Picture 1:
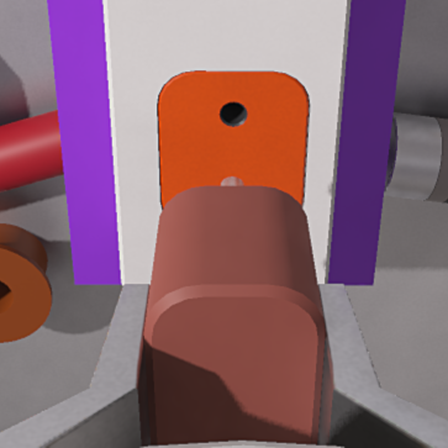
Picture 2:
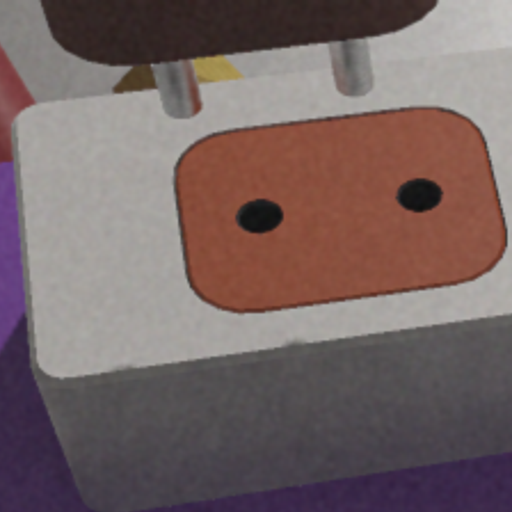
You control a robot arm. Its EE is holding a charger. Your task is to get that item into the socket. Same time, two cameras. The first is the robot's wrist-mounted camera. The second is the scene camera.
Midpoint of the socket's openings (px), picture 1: [232, 155]
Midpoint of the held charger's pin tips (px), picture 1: [232, 228]
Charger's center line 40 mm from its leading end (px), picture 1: [234, 392]
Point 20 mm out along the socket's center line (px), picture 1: [233, 210]
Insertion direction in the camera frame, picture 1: [0.00, -0.45, 0.89]
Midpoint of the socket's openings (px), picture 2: [340, 205]
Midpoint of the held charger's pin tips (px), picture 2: [270, 97]
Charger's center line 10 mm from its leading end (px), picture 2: [255, 28]
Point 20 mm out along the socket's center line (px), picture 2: [316, 78]
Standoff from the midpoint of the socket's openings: 17.8 mm
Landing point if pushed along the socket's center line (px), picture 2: [293, 210]
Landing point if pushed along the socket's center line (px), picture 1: [231, 178]
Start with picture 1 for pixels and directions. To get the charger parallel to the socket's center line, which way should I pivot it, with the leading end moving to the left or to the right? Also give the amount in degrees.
0°
